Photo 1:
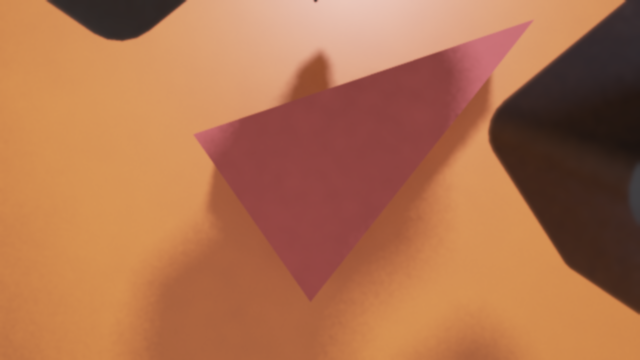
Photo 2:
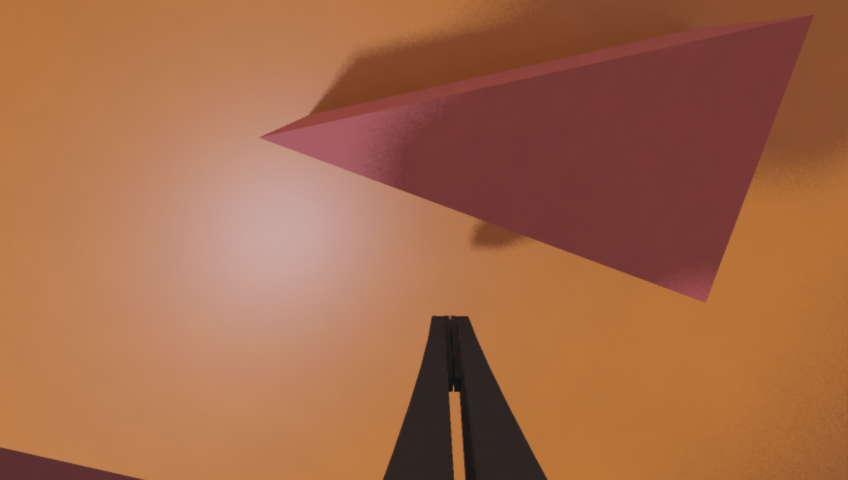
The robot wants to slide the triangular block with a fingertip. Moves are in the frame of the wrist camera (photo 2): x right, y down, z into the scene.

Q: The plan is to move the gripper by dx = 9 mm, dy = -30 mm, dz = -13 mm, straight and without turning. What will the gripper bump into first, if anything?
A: The triangular block
